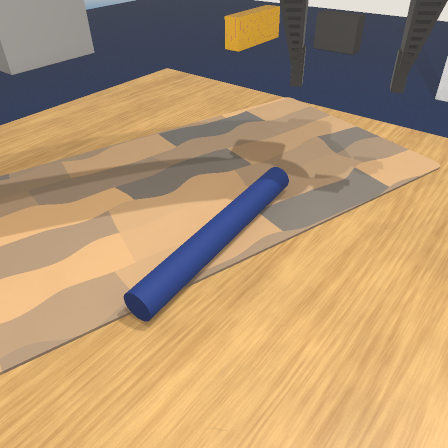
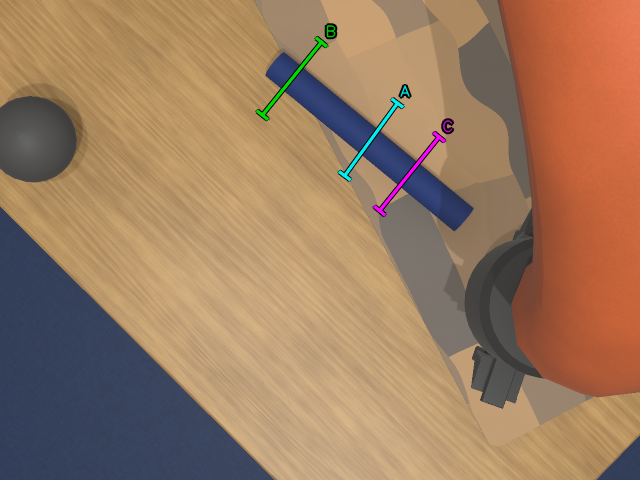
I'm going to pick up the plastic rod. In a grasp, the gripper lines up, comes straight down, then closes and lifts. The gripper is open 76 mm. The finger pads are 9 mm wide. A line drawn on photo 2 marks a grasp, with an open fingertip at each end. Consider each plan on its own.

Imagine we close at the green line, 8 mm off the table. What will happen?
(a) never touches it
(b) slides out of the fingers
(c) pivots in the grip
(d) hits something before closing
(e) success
e

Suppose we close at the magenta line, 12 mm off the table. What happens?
It's held firmly, and lifts cleanly.

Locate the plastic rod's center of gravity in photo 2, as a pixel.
[369, 141]
